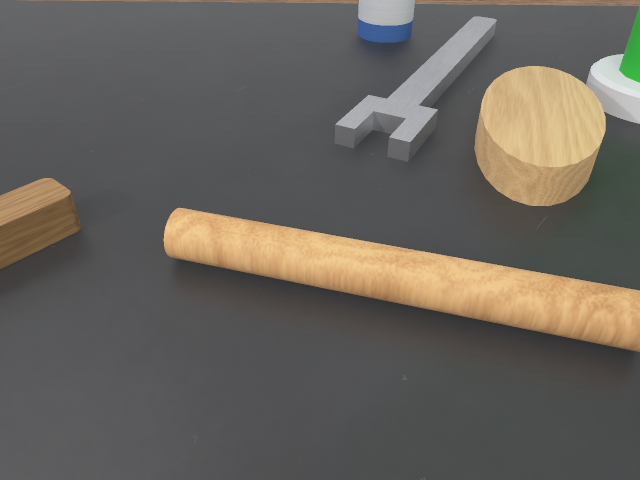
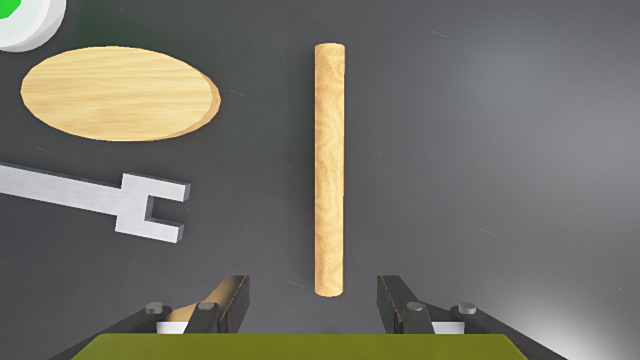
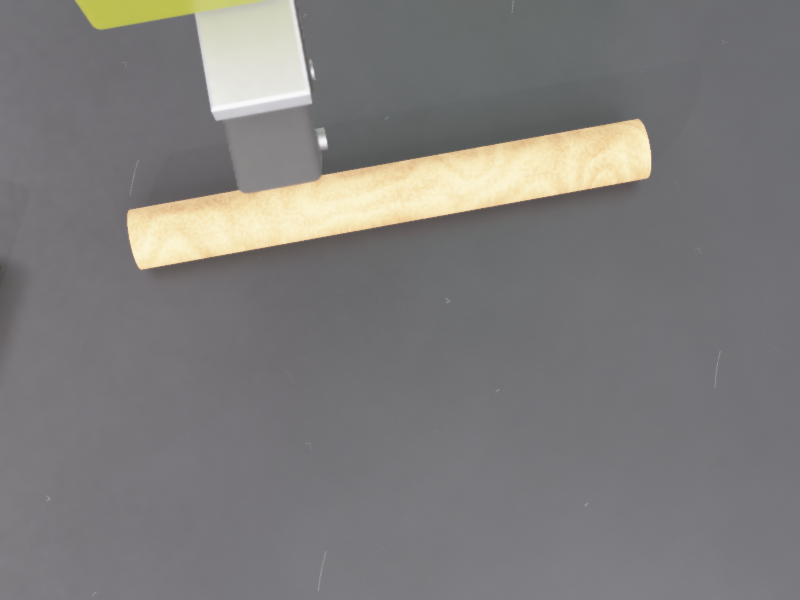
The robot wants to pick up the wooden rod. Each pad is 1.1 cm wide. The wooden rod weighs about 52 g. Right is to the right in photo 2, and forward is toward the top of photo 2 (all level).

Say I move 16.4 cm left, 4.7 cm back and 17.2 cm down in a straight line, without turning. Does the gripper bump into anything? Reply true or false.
false
